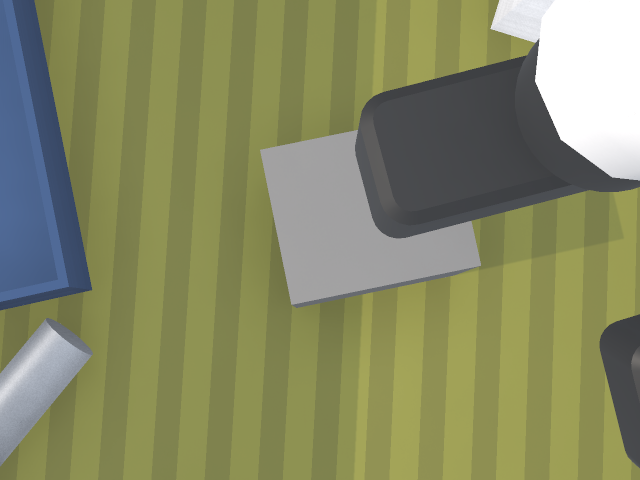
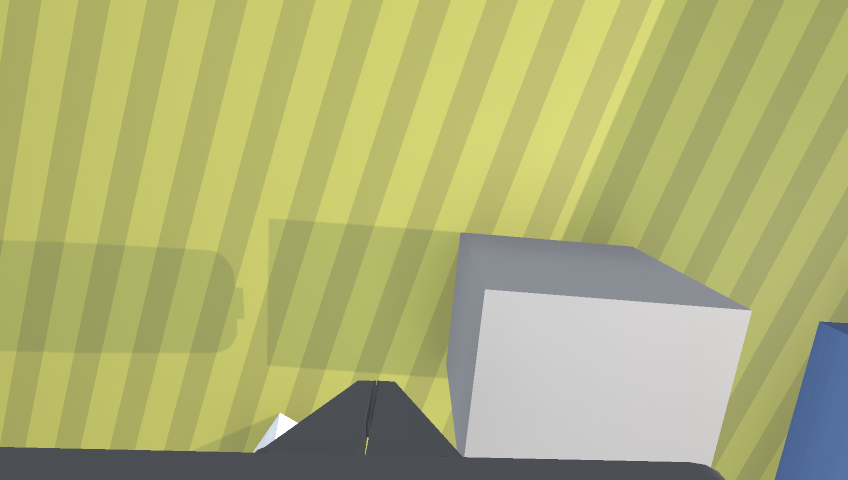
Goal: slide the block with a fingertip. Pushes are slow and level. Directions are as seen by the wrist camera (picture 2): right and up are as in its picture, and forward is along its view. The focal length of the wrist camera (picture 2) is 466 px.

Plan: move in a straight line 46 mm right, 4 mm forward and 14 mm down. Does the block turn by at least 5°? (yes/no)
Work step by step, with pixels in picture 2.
The push goes from (376, 387) to (521, 428).
In picture 2, it goes mostly right.
The center of mass is at (561, 343). Projected to the push's height, it's at (591, 387).
The push's line passes below the center of mass.
Pushing right, below the center of mass, turns it counterclockwise.
Answer: yes

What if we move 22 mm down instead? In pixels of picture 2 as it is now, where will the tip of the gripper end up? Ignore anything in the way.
(376, 459)

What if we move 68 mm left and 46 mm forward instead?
(221, 352)

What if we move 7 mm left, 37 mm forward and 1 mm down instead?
(369, 358)

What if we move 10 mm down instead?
(376, 419)
